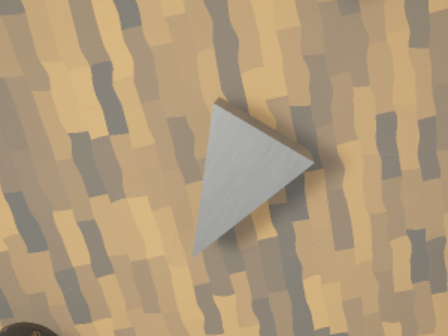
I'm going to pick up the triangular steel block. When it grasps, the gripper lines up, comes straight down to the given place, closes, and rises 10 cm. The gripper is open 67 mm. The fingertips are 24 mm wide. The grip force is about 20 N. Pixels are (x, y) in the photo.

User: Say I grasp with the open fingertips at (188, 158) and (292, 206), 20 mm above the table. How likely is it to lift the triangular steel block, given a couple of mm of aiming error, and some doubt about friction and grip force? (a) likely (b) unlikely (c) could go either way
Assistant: a
